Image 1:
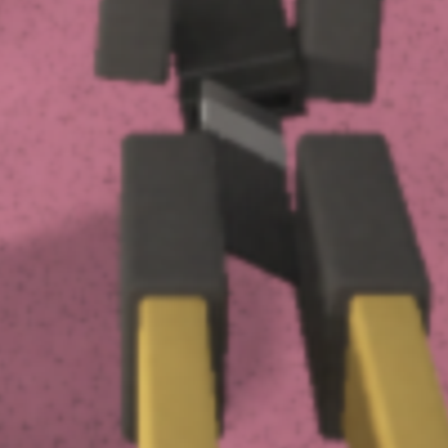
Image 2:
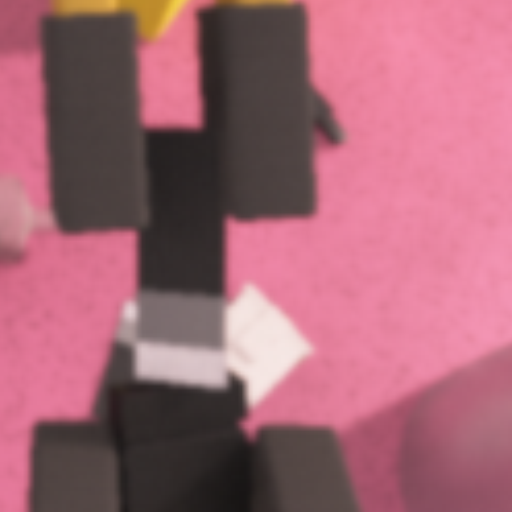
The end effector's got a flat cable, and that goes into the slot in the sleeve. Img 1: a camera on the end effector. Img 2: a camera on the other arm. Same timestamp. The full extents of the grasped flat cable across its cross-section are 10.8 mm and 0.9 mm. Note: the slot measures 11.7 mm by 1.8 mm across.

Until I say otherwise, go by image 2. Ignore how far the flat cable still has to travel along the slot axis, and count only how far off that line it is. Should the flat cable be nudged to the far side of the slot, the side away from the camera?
Yes
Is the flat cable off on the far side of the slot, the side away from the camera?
No
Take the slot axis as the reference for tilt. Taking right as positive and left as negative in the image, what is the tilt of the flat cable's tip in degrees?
-2.5°
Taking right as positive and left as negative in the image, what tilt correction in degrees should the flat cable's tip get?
2.5°
